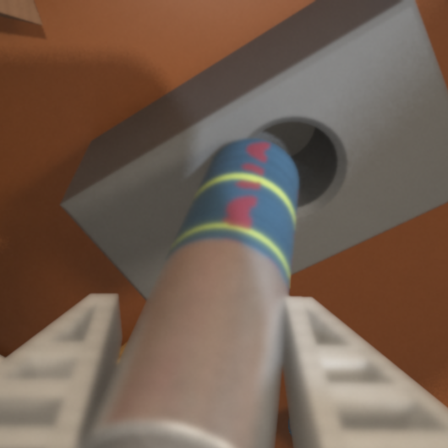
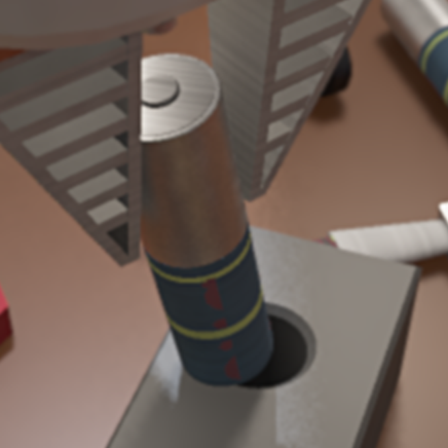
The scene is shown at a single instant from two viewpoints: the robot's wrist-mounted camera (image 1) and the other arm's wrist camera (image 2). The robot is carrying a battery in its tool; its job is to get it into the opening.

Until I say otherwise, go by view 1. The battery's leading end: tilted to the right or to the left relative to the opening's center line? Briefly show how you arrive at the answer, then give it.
Leading end at (252, 180)
50 mm back along its center line: (202, 368)
If it were straight, that would be at (284, 379)
The difference has a component of 76.6 px to the left
At about 8.48 px/mm, that's 76.6 / 8.48 = 9.0 mm
Its back end leans asin(9.0 / 50) = 10° that way, so its leading end points to the right
Answer: right
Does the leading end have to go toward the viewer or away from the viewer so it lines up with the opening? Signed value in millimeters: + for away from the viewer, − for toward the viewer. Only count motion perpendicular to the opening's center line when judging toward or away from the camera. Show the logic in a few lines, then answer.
View 1: leading end at (252, 180), opening at (289, 171)
View 2: leading end at (225, 348), opening at (257, 344)
Let g be the gap along the axis, d the offset away from view 1's camera, and s the offset to the right in view 1
s ≈ -7.7 mm
In view 1 it looks -0.4 mm out along the axis: 0.47 g + 0.88 d + 0.07 s = -0.4
In view 2 it looks -1.0 mm out along the axis: 0.66 g - 0.41 d + 0.63 s = -1.0
Solving: g = 4.5 mm, d = -2.2 mm
Answer: 2.2
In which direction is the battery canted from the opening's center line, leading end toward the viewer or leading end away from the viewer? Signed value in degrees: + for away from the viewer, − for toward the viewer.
4
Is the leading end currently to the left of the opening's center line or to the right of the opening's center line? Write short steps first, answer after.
Leading end at (252, 180), opening at (289, 171)
Gap along the axis ≈ 4.4 mm
Pushed straight in, it lands at (251, 171)
Its miss has a component of 37.7 px to the left
Scale that way ≈ 4.87 px/mm
Offset = 37.7 / 4.87 = 7.7 mm
Answer: left
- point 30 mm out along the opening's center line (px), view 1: (315, 256)
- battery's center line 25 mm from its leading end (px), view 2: (204, 266)
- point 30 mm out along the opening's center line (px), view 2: (262, 232)
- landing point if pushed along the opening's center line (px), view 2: (225, 363)
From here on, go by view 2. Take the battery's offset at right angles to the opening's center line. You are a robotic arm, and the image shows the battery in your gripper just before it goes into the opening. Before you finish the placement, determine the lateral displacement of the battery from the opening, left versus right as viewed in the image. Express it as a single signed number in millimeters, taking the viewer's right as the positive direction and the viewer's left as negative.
-6.1 mm
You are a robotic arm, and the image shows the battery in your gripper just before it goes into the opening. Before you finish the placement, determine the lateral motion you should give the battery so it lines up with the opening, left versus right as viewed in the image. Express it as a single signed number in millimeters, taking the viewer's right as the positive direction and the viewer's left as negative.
+6.1 mm
